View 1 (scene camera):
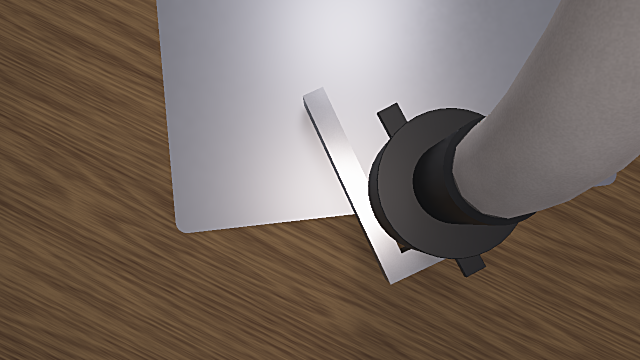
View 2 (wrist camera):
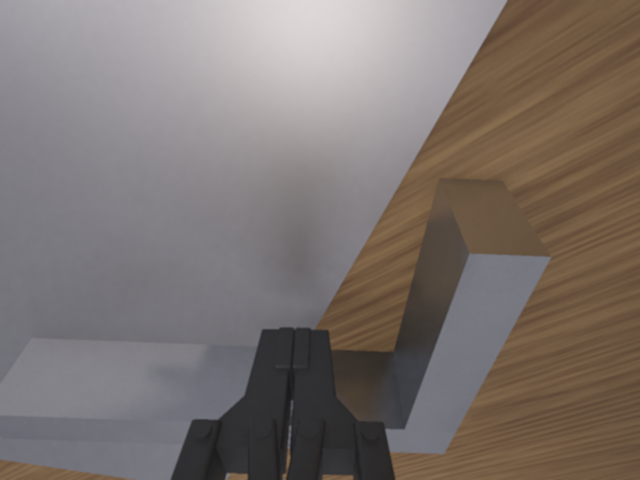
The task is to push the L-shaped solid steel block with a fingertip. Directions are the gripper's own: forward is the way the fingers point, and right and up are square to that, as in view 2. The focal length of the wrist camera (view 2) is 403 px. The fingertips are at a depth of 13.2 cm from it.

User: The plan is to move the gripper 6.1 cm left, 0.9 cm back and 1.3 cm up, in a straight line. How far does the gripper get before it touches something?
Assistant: All the way

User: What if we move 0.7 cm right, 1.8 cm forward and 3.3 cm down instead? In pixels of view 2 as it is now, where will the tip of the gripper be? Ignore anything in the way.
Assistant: (318, 357)

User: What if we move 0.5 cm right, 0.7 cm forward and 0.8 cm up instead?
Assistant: (311, 314)

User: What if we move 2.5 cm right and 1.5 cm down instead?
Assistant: (368, 371)

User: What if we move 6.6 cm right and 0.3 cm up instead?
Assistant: (502, 341)
